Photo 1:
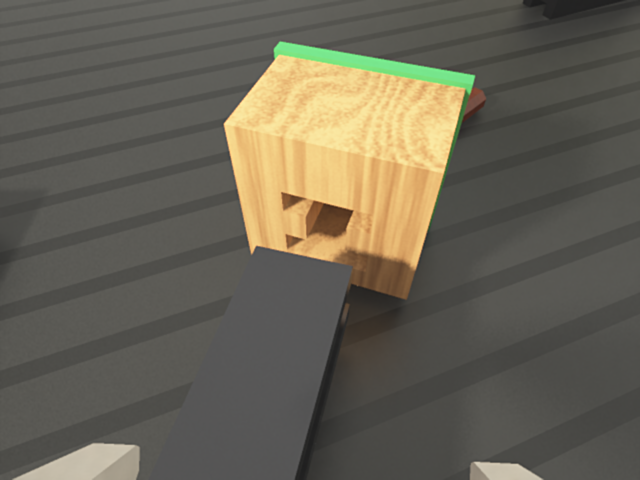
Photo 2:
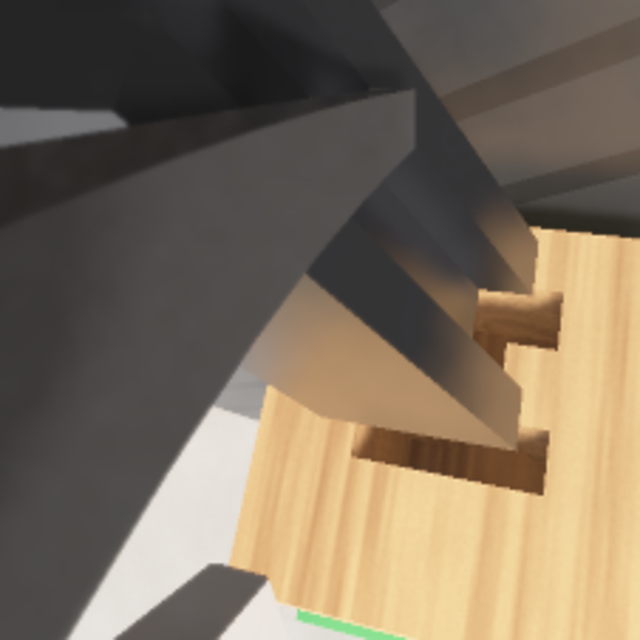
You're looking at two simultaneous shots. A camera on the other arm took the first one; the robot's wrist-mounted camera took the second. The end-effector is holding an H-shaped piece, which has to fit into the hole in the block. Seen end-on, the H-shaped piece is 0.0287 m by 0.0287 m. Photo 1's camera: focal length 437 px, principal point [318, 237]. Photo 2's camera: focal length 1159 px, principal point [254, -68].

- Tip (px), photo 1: [305, 283]
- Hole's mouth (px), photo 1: [325, 234]
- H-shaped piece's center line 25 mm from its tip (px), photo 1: [279, 357]
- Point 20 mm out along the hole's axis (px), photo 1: [304, 281]
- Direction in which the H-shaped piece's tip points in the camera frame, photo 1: [0.26, -0.75, 0.60]
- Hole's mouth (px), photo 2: [457, 374]
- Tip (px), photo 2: [430, 329]
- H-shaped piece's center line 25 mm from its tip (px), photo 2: [370, 273]
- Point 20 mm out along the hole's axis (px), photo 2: [427, 339]
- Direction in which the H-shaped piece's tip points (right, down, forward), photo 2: [0.42, 0.54, 0.73]
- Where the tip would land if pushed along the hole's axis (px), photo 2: [459, 363]
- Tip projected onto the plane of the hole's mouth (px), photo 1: [325, 237]
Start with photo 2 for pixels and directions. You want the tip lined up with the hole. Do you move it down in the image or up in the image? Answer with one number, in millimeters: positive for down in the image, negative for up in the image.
1.6
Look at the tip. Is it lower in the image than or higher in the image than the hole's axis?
Higher
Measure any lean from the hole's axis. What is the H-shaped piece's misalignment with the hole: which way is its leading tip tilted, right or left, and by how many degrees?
Right, 4.2 degrees
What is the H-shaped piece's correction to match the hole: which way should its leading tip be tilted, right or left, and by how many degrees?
Left, 4.2 degrees
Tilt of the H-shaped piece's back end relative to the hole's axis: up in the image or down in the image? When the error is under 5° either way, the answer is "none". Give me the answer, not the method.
none
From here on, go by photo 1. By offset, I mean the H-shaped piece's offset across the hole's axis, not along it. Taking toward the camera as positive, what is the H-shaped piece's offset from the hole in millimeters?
-1.6 mm
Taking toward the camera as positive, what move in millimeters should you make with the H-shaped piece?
1.6 mm
